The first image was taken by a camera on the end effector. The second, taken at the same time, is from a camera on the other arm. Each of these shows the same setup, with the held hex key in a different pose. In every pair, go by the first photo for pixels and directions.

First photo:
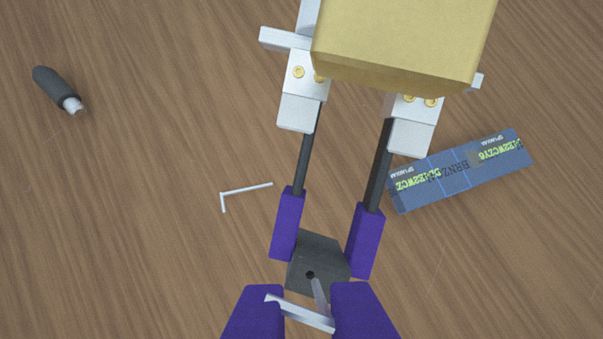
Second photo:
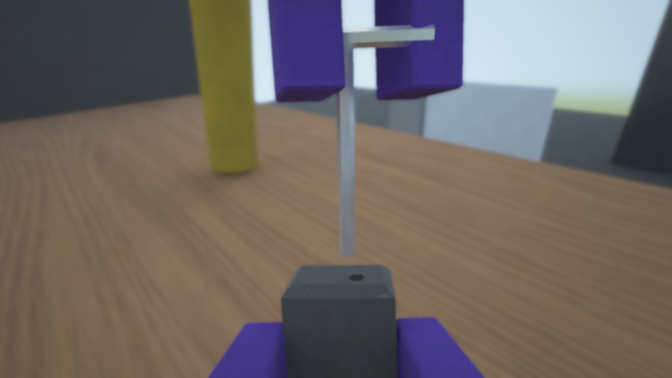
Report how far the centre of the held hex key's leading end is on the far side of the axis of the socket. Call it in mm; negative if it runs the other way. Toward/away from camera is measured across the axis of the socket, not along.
0.6
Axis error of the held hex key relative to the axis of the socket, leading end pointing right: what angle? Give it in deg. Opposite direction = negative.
-2
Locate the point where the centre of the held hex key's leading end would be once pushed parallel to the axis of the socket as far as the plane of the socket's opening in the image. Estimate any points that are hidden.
(314, 276)

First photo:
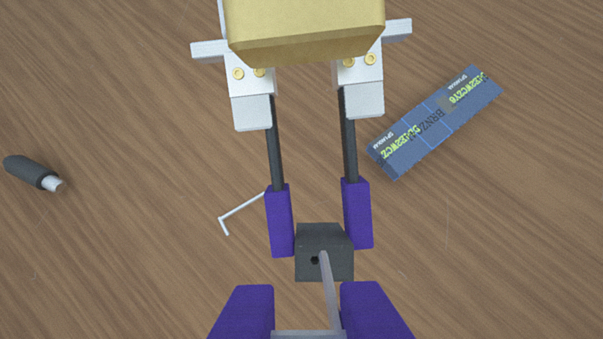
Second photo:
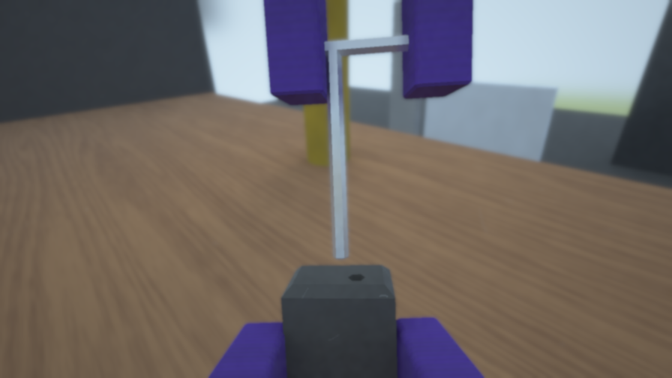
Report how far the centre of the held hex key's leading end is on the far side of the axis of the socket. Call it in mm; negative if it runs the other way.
-3.7
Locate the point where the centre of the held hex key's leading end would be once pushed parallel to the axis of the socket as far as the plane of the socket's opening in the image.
(321, 249)

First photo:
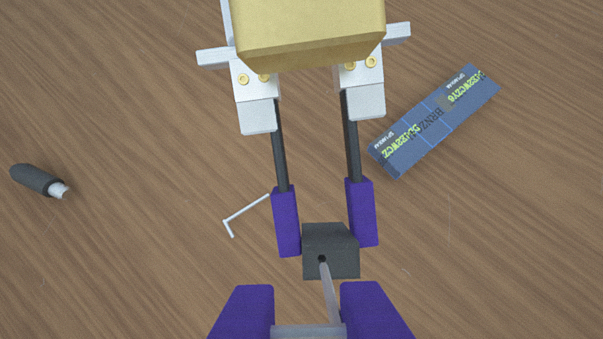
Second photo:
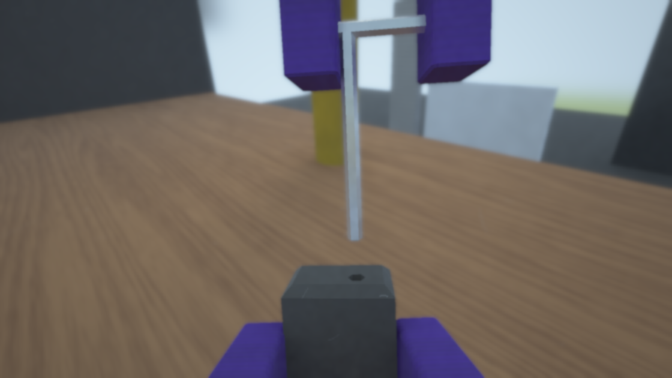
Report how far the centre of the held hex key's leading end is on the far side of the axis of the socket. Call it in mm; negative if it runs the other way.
0.0
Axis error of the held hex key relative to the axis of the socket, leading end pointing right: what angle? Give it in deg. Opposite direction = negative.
0
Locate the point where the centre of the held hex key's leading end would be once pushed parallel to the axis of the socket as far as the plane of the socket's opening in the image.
(321, 258)
